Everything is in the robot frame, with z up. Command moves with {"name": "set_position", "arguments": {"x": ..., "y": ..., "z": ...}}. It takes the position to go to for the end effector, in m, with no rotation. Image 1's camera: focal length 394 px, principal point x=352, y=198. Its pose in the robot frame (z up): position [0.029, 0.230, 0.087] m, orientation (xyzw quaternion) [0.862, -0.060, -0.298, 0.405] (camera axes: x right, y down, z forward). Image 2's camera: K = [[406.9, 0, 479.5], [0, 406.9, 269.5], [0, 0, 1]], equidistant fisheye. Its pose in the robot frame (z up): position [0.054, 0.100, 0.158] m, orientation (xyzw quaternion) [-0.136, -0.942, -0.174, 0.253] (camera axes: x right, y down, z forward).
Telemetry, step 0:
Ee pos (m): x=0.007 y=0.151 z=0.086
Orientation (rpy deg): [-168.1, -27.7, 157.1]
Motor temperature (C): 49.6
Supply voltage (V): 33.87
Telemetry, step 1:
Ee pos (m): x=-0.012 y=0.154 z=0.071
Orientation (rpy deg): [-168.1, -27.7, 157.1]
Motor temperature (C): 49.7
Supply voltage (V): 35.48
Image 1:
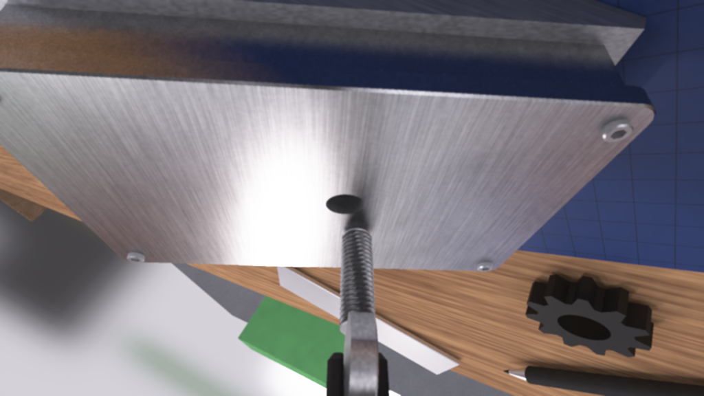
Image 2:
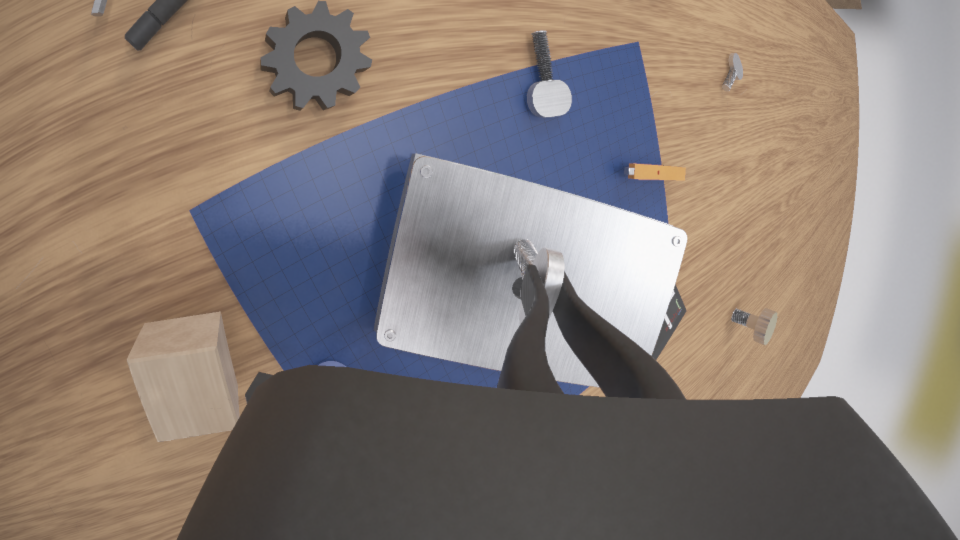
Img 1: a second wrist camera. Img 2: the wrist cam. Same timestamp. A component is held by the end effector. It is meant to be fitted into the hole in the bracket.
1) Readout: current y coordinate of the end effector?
0.154

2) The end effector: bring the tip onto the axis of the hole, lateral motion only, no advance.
{"name": "set_position", "arguments": {"x": -0.008, "y": 0.168, "z": 0.073}}
